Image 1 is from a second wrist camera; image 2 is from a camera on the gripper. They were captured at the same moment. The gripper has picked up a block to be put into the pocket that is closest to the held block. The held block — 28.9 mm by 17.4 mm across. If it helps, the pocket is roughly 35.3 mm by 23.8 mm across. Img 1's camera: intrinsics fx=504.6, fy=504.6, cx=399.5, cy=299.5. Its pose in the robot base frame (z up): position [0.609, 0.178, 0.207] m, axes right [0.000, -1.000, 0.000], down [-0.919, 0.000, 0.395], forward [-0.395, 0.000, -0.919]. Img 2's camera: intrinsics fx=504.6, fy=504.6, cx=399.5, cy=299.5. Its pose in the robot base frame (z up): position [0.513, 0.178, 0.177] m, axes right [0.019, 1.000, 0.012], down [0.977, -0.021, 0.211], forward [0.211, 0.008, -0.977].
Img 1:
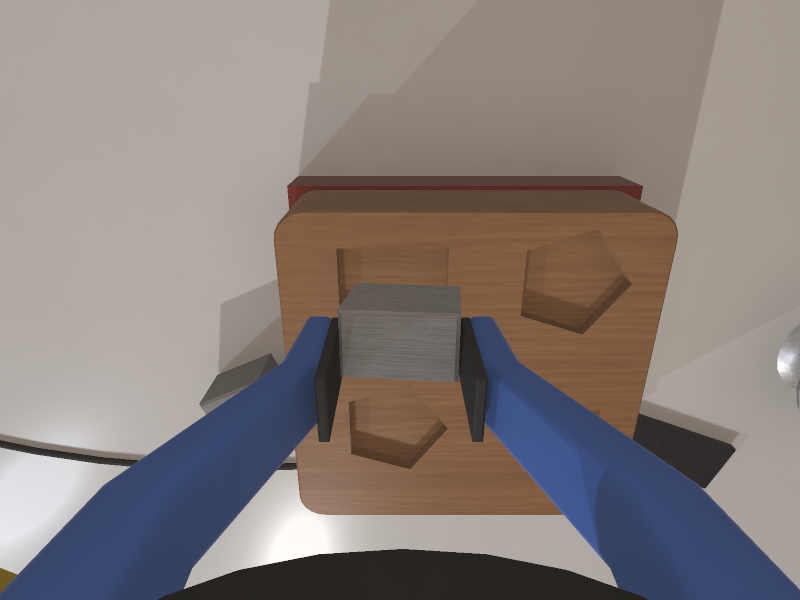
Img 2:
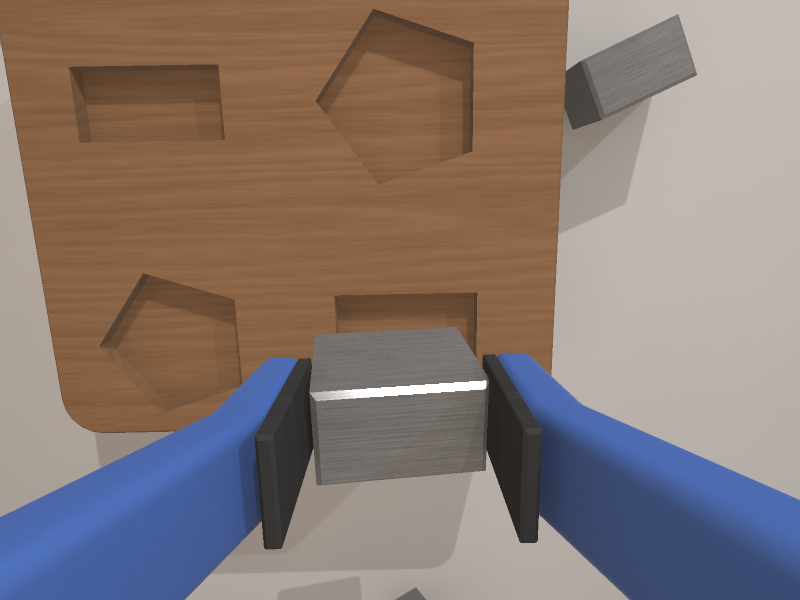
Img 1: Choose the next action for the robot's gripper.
Tilt the block's tail end 6 degrees right and 6 degrees farther from the camera, pivoting on its leading end. Move the block 5 mm left. Then push it straight in.
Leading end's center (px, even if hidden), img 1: [408, 313]
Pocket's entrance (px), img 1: [392, 283]
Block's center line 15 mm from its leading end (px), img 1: [402, 331]
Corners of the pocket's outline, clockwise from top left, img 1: [336, 248], [449, 248], [446, 317], [339, 317]
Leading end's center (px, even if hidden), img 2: [387, 367]
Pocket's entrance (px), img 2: [406, 340]
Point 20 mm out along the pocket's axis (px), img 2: [409, 367]
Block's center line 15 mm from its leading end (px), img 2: [395, 403]
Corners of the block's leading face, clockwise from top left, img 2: [320, 337], [450, 329], [449, 395], [325, 404]
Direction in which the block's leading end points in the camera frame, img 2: [-0.12, -0.31, 0.94]
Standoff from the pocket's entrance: 21 mm
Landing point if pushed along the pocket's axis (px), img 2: [388, 338]
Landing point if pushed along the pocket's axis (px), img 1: [407, 285]
